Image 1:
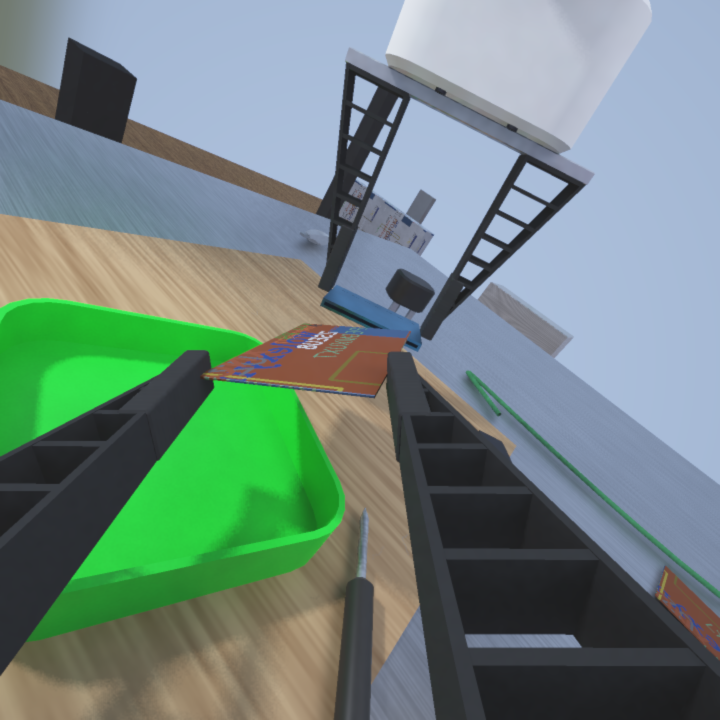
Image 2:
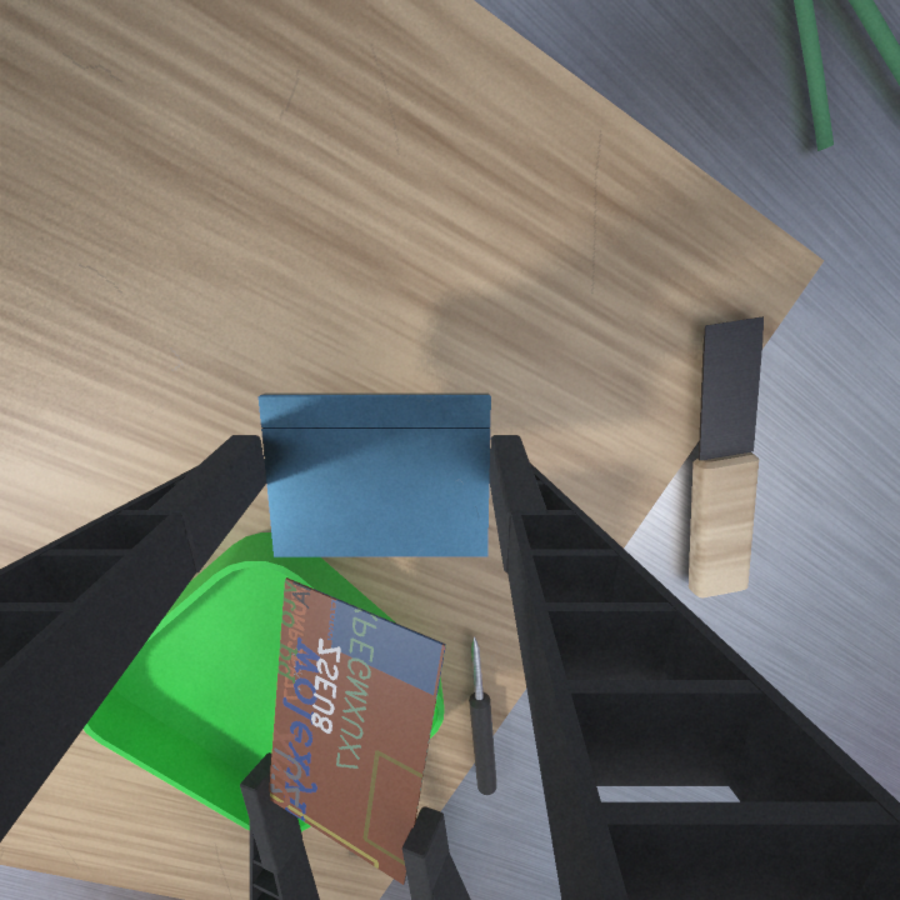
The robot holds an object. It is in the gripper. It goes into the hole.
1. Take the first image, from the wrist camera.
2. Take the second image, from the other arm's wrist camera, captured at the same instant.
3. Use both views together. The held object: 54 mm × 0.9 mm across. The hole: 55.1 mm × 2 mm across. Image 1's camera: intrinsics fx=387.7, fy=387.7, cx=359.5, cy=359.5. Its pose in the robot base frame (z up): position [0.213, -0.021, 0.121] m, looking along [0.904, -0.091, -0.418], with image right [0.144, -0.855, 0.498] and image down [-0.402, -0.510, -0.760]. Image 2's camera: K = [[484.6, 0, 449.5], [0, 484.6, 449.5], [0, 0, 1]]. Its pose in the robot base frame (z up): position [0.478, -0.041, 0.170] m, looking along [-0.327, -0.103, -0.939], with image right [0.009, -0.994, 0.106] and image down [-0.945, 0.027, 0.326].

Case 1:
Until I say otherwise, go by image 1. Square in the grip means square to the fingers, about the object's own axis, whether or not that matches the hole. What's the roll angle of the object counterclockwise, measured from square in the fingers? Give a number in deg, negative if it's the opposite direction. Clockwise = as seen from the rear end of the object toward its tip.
-1

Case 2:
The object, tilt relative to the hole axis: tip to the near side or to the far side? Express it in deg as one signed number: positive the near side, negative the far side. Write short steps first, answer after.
Tip at [356, 327]
50 mm back along its center line: [322, 354]
If it were straight, that would be at [340, 363]
The difference has a component of 1.9 px to the near side
At about 2.52 px/mm, that's 1.9 / 2.52 = 0.8 mm
Its rear end leans asin(0.8 / 50) = 1° that way, so its tip points to the far side
Answer: -1

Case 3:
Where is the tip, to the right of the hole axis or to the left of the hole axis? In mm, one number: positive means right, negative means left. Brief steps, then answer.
Tip at [356, 327], hole at [371, 325]
Gap along the axis ≈ 17.3 mm
Pushed straight in, it lands at [359, 319]
Its miss has a component of 12.8 px left
Scale that way ≈ 1.88 px/mm
Offset = 12.8 / 1.88 = 6.8 mm
Answer: -6.8

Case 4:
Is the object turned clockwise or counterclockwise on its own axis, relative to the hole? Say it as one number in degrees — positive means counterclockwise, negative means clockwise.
24
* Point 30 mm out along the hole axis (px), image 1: [366, 341]
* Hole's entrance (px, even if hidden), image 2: [382, 552]
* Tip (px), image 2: [360, 608]
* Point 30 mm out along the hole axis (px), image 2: [385, 646]
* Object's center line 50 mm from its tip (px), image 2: [343, 750]
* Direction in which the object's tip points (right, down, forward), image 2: [0.15, -0.96, -0.25]
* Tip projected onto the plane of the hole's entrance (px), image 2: [357, 552]
